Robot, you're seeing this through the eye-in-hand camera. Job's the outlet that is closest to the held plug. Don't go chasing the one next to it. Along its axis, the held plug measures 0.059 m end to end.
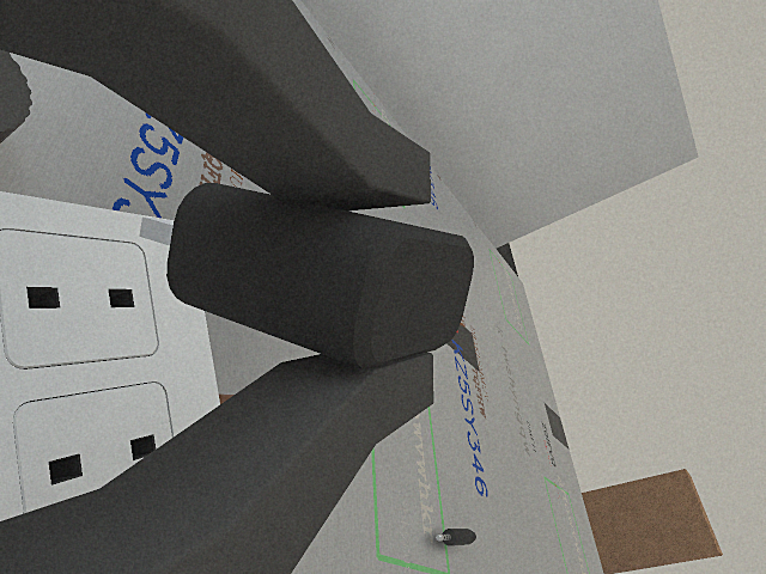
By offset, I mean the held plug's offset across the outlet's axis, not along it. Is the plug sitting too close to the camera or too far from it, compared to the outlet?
Too close
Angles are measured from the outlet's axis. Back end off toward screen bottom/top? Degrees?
Toward screen bottom, 26°
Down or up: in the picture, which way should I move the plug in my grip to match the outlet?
down
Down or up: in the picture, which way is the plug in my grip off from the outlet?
up
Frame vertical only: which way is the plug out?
Toward the top
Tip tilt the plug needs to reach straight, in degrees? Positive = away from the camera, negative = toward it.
-11°
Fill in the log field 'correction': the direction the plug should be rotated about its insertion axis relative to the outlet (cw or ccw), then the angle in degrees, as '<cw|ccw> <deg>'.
cw 2
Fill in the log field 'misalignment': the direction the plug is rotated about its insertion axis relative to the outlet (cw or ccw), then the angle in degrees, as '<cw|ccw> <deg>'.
ccw 2
